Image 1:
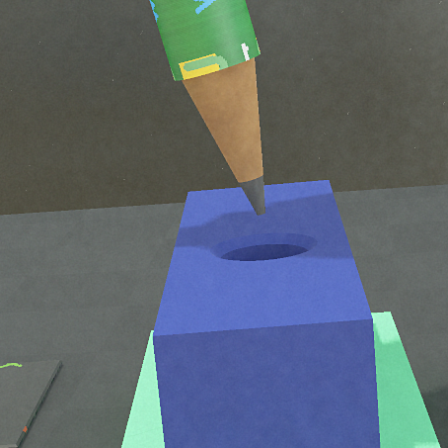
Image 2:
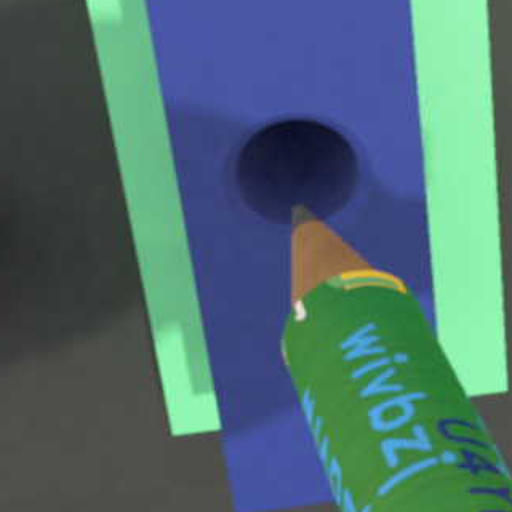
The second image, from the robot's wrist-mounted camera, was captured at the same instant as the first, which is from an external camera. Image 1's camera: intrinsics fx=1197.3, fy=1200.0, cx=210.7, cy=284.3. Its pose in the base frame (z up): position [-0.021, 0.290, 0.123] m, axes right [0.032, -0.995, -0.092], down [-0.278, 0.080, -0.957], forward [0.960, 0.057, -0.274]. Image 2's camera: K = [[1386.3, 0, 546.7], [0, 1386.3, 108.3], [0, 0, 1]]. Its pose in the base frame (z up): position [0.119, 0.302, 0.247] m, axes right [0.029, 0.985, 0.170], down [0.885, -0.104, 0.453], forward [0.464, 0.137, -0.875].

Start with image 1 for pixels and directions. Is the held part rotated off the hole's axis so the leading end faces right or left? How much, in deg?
12 degrees right
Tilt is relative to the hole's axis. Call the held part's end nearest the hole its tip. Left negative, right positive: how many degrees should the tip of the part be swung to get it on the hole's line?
-12°
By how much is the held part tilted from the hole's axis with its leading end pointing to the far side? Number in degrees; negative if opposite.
-1
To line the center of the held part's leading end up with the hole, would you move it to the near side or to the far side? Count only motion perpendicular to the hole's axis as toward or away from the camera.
near side
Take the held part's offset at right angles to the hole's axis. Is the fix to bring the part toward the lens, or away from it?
Toward the lens, 1.3 mm.
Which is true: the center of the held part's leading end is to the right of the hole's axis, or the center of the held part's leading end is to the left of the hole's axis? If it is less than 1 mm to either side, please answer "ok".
ok
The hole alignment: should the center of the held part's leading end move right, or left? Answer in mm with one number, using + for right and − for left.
-0.1
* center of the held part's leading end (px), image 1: (261, 213)
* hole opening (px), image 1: (263, 246)
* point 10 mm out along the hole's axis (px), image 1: (259, 200)
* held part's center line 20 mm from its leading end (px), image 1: (234, 123)
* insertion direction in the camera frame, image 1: [0.09, 0.96, 0.27]
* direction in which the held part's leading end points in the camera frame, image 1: [0.29, 0.92, 0.25]
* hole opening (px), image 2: (297, 179)
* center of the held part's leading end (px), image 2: (298, 210)
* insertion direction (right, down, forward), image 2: [-0.17, -0.45, 0.88]
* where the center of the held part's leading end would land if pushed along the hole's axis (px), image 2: (298, 187)
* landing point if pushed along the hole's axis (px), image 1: (263, 244)
